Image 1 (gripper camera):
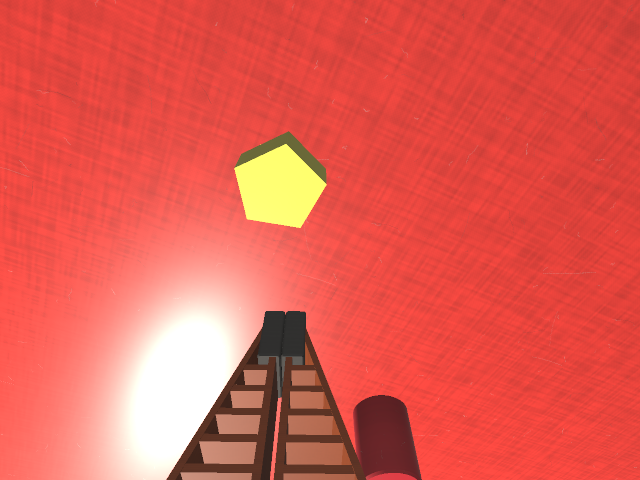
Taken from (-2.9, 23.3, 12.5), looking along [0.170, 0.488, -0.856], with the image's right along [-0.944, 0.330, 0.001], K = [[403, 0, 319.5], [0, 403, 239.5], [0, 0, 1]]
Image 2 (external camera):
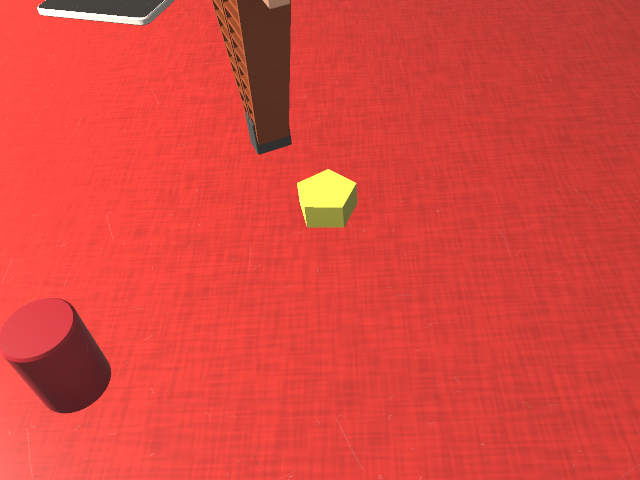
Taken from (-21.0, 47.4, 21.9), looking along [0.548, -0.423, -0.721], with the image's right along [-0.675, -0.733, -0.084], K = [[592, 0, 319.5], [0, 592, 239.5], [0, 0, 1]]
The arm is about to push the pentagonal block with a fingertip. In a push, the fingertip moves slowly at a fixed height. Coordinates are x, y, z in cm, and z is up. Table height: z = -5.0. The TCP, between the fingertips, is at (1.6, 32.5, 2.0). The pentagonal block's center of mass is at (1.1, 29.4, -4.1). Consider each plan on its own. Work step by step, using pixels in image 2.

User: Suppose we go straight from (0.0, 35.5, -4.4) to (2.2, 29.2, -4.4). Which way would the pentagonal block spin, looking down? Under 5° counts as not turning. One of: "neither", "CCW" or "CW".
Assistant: Center of mass: (326, 199)
Path: (265, 262) to (317, 193)
Looking along the push, its line passes 1.0 cm left of the center of mass.
Pushing on the left turns it clockwise.
Answer: CW

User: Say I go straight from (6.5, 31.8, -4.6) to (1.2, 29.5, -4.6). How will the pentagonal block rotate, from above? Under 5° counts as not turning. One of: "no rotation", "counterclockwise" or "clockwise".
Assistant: Center of mass: (326, 199)
Path: (248, 186) to (325, 204)
The line of the push goes through the center of mass.
That leaves almost no lever to turn it.
Answer: no rotation
